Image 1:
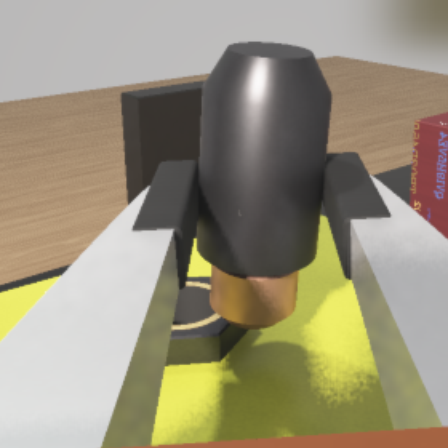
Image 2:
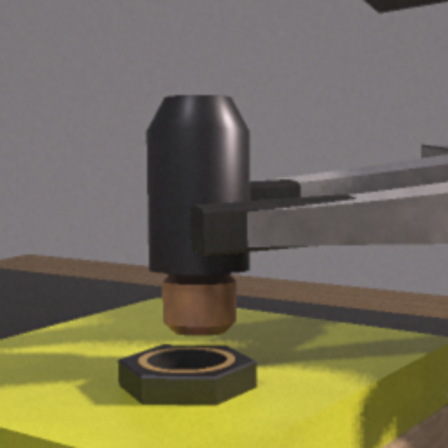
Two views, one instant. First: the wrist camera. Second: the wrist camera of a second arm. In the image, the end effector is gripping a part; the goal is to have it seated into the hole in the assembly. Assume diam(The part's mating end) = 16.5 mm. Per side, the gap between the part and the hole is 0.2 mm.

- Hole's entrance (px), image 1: (179, 304)
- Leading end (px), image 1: (252, 313)
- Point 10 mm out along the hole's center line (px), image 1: (177, 259)
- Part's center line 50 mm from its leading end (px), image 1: (270, 55)
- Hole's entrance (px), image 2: (186, 359)
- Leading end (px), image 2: (199, 332)
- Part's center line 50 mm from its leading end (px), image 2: (198, 102)
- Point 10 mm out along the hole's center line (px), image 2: (185, 312)
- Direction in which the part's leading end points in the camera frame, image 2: [0.00, 0.98, 0.19]
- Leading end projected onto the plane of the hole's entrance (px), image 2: (199, 340)
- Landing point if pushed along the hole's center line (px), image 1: (252, 321)

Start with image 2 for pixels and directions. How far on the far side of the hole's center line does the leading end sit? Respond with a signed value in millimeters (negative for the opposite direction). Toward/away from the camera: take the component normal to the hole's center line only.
16

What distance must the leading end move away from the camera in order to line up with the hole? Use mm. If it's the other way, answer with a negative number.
-16

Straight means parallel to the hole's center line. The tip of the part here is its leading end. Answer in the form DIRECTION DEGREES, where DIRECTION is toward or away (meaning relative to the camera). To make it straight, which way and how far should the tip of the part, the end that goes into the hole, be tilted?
away 5

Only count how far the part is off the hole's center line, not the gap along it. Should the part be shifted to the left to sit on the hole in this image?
Yes

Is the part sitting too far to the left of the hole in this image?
No

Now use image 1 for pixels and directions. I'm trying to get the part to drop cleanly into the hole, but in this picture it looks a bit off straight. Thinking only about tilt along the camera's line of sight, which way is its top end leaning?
Toward the camera

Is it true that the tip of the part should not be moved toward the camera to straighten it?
No
